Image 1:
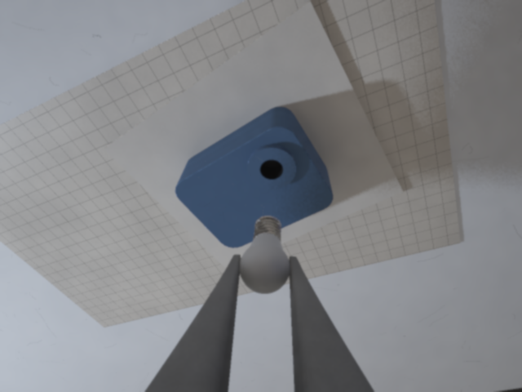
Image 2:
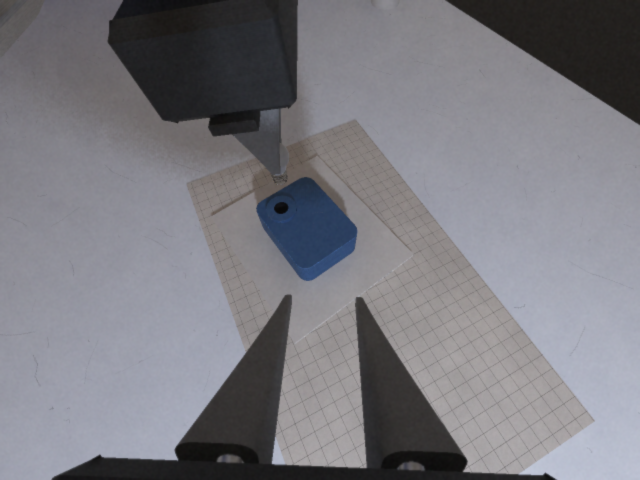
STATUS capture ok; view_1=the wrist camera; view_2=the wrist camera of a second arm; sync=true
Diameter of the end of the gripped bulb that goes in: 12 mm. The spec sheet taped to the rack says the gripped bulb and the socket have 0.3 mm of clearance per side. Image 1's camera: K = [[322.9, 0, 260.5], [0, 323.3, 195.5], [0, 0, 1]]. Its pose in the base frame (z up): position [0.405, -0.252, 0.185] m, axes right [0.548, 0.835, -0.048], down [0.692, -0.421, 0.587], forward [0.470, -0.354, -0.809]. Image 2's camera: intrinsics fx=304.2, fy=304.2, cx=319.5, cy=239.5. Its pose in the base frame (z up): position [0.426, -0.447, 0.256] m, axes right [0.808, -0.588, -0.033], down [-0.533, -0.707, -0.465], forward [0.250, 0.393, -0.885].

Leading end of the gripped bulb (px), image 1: [268, 225]
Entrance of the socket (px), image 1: [271, 169]
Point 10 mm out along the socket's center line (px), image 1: [271, 180]
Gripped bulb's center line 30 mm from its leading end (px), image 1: [263, 278]
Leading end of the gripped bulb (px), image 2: [280, 178]
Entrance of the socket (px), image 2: [281, 207]
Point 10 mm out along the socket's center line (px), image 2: [279, 201]
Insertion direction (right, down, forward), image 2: [0.03, 0.46, 0.88]
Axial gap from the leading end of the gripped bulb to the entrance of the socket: 39.4 mm
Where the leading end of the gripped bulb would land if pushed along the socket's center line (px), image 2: [286, 208]
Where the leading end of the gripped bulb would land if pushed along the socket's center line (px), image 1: [270, 177]
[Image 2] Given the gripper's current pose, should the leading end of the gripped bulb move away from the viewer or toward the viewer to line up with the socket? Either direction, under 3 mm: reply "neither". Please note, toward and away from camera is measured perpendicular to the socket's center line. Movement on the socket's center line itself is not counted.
neither
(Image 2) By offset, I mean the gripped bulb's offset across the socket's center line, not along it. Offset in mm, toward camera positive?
1.5 mm
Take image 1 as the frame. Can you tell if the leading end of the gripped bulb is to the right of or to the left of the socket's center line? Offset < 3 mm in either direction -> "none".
none
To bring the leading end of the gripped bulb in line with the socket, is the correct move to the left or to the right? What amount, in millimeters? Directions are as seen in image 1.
Right, 0.4 mm
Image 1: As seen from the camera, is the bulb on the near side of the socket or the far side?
far
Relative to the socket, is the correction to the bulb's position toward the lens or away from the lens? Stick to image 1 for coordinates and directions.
Toward the lens
